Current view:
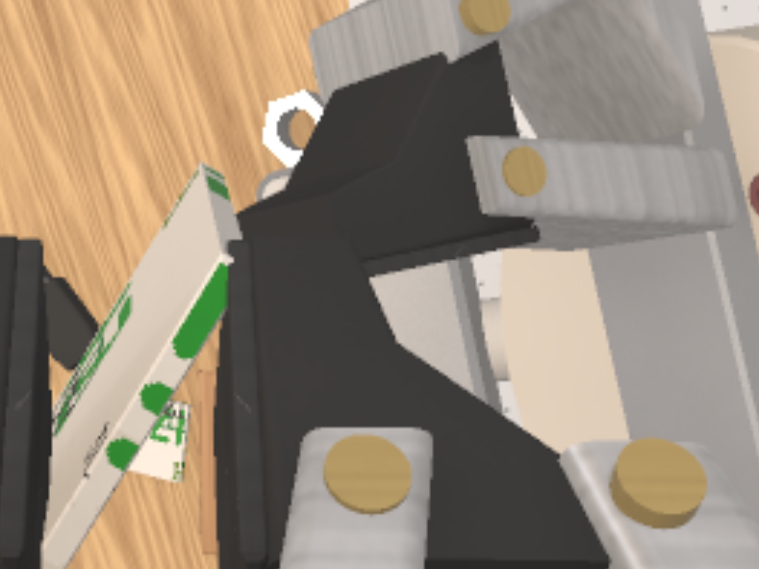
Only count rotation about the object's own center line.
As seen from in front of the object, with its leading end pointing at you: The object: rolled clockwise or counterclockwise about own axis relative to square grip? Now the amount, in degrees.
counterclockwise, 30 deg
